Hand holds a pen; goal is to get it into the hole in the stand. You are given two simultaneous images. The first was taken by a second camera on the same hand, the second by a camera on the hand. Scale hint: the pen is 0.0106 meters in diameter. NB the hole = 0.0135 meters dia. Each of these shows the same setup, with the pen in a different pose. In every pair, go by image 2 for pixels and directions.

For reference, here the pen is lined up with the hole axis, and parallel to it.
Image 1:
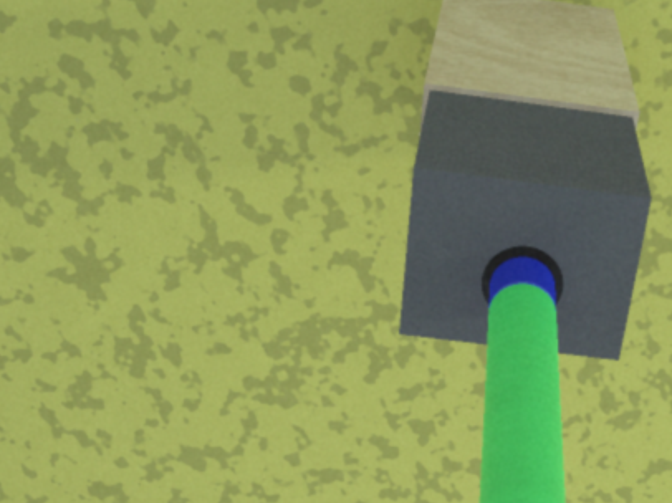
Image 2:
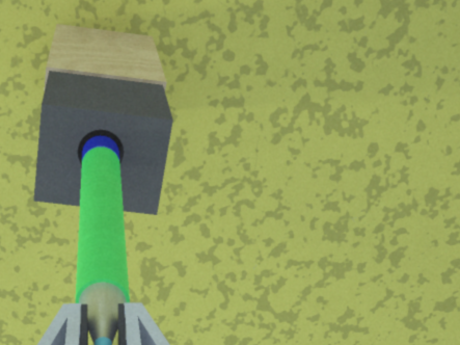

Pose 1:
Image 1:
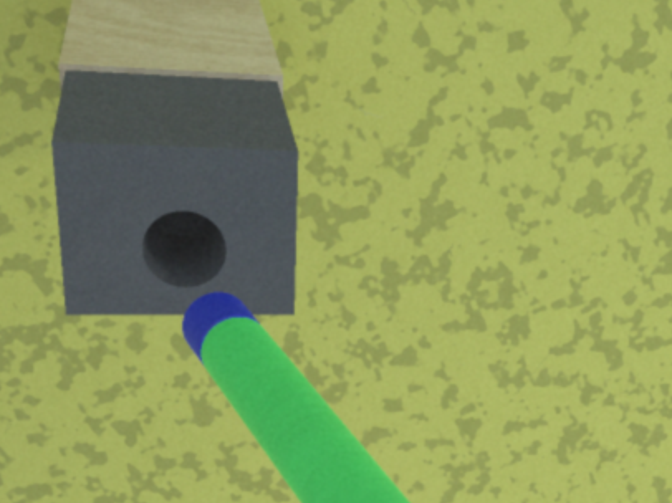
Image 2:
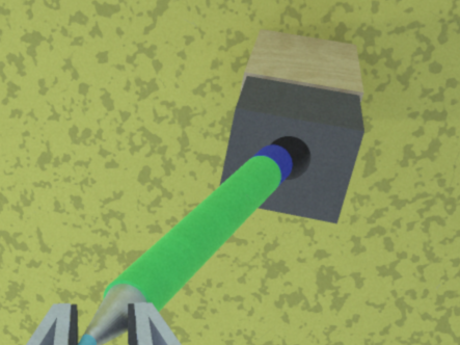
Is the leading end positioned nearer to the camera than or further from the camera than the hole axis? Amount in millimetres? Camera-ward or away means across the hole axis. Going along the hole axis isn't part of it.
Nearer, 4.6 mm
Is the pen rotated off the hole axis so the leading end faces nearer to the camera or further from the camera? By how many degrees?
Nearer, 1 degree
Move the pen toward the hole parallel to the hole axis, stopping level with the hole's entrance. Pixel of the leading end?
[277, 142]

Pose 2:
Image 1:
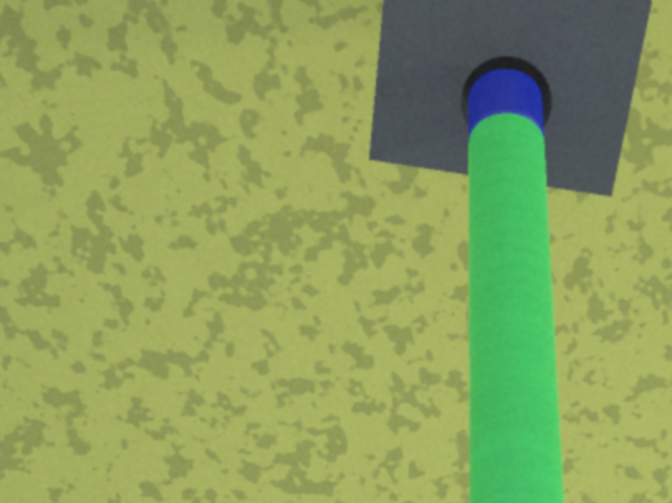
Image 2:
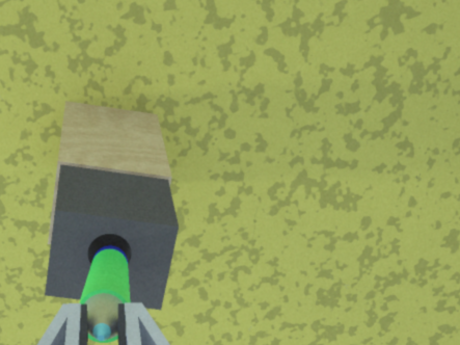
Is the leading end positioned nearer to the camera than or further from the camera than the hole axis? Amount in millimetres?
Further, 1.8 mm
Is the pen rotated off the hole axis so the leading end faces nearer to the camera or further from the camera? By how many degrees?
Further, 20 degrees
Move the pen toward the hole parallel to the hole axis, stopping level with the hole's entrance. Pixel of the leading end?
[110, 259]

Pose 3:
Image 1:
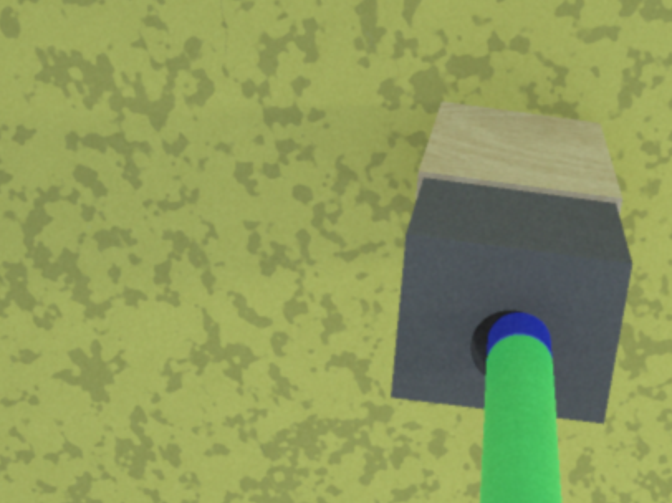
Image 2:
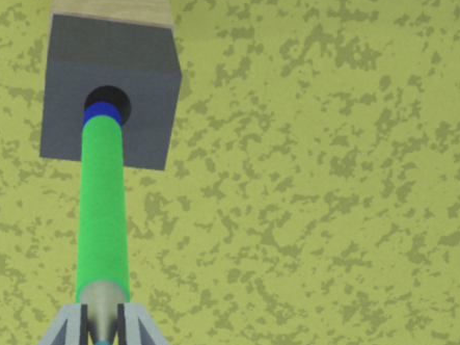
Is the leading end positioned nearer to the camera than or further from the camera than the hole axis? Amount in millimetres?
Further, 2.1 mm
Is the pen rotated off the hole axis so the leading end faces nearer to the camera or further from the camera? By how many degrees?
Further, 2 degrees
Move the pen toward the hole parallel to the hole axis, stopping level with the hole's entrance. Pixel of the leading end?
[101, 115]
